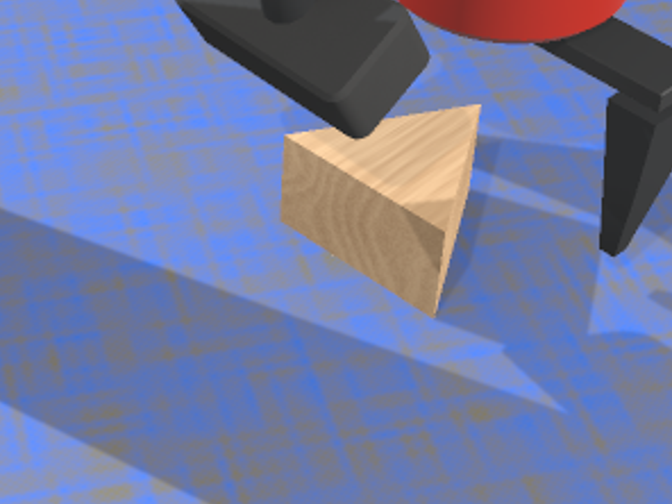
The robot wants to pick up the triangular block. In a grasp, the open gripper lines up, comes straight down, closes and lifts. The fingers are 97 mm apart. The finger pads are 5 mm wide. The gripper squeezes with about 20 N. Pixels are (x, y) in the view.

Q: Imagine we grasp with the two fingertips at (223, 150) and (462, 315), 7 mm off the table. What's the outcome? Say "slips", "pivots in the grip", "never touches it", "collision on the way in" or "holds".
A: holds
